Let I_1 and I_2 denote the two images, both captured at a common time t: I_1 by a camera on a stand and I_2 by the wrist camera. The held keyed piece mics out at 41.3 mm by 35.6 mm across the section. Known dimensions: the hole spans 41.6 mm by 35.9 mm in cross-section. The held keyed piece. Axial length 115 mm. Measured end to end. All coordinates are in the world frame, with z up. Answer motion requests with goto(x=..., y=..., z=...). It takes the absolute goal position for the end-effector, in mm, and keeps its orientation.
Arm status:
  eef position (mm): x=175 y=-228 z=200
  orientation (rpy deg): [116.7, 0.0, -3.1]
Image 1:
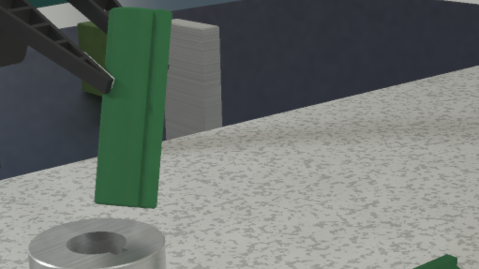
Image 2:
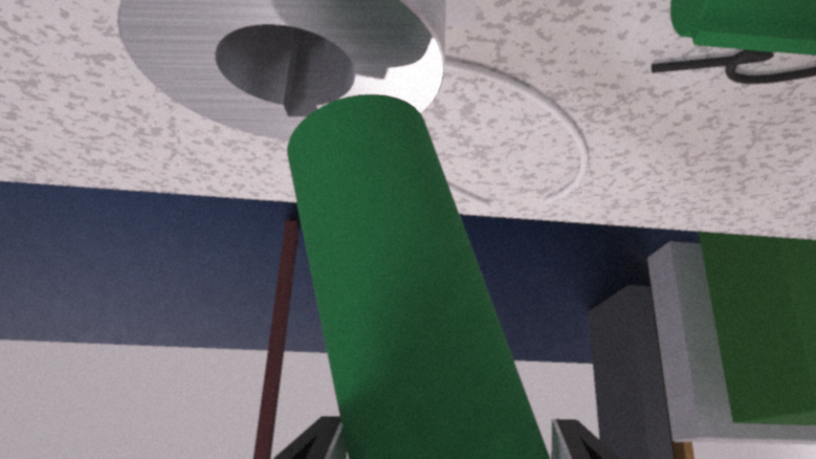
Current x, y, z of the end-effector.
x=175 y=-228 z=200

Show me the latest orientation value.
[116.7, 0.0, -3.1]
